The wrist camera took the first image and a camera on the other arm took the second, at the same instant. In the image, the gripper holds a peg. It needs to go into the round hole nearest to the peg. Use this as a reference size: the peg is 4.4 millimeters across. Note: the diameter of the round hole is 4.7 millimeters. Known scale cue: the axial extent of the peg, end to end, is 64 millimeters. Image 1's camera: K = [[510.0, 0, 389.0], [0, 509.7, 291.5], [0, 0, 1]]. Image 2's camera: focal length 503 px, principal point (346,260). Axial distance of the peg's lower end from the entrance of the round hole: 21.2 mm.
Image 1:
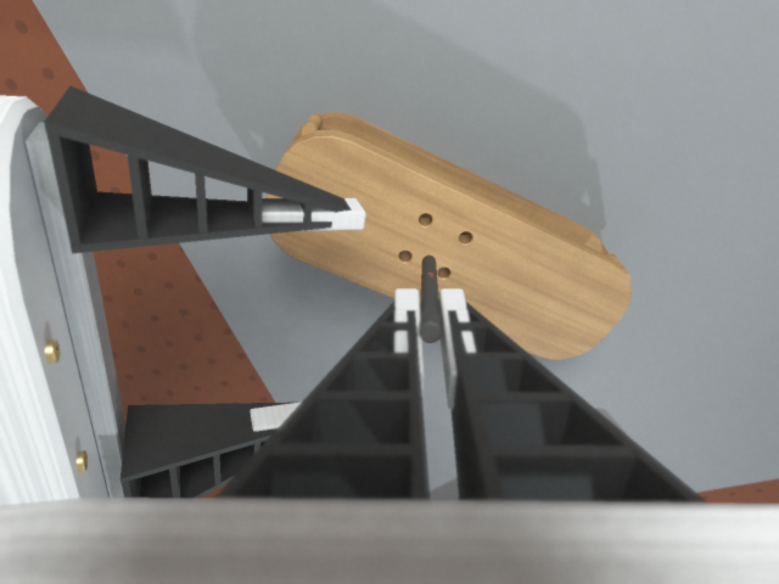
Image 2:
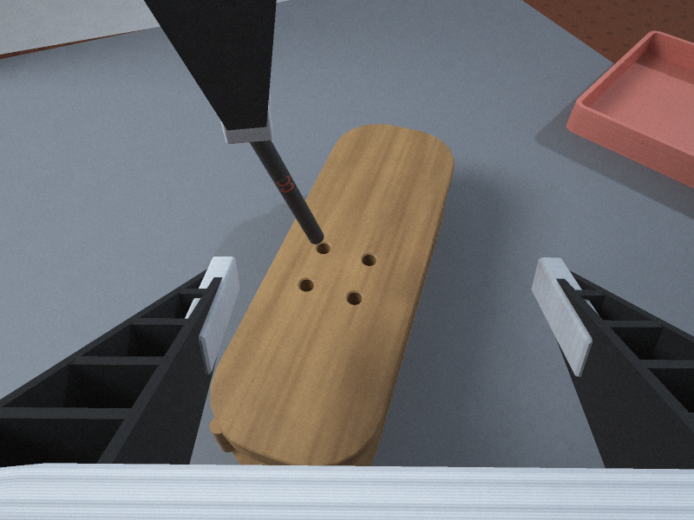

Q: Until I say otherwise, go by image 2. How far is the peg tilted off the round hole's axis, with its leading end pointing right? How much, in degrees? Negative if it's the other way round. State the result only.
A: 16.8

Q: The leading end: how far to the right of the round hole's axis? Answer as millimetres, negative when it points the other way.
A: 4.3

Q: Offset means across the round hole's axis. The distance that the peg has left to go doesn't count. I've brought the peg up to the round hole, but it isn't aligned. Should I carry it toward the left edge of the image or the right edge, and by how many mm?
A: The left edge, 4.3 mm

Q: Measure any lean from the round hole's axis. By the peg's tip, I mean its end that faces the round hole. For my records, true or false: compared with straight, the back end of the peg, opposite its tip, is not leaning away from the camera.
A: True

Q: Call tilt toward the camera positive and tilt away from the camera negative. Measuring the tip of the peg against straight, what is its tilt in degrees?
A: -3.7°

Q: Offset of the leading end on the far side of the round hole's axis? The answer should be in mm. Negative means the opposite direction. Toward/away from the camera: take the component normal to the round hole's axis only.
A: 0.4
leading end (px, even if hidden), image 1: (428,261)
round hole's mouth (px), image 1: (425,220)
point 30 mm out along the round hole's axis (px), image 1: (430,263)
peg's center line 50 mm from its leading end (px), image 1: (429,310)
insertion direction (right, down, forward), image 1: [0.01, -0.54, 0.84]
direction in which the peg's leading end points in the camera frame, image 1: [0.07, -0.27, 0.96]
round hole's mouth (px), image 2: (306,284)
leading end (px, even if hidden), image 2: (317,238)
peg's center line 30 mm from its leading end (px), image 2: (276,168)
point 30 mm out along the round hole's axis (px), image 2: (300,219)
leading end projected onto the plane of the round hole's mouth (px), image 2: (320,282)
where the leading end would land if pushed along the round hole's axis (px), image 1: (425,231)
